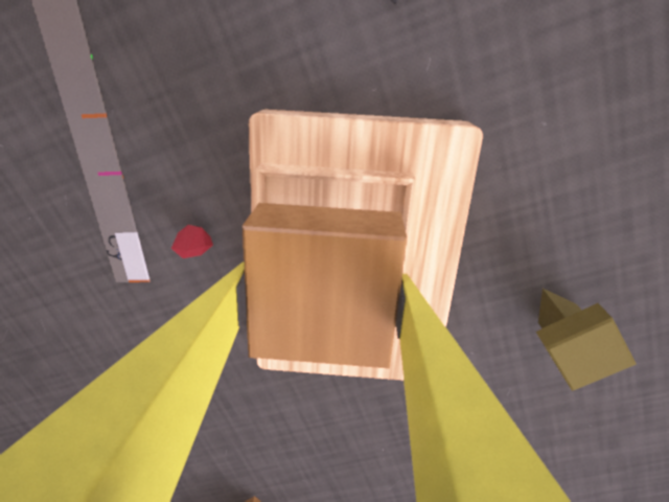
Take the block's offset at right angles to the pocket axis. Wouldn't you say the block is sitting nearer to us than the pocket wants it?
No
